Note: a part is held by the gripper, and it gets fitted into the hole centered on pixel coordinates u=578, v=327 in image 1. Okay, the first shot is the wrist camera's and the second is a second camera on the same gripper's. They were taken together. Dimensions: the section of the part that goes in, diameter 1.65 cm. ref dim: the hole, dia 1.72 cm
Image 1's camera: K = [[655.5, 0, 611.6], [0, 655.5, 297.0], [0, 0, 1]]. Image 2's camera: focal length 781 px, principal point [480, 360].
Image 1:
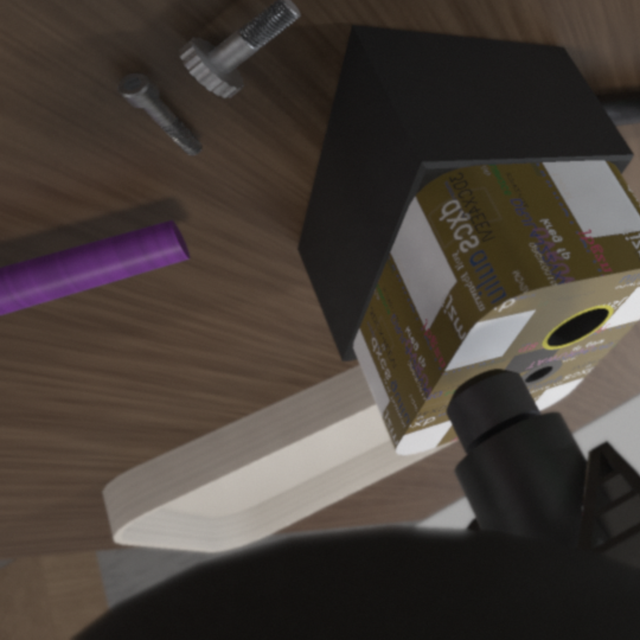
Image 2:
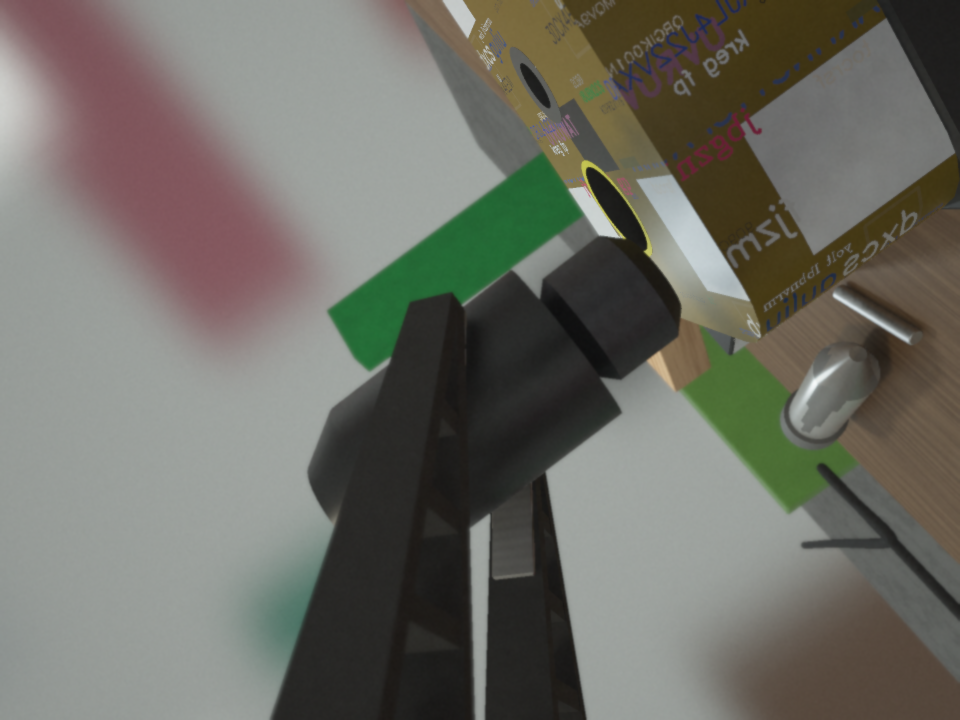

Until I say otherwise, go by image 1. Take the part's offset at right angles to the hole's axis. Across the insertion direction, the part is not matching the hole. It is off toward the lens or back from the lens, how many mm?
Toward the lens, 23 mm.
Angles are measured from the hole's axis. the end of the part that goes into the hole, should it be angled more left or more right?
right
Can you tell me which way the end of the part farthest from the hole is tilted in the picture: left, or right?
Right
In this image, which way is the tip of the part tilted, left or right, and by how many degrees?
Left, 2 degrees
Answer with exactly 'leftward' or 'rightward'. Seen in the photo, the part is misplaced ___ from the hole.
leftward
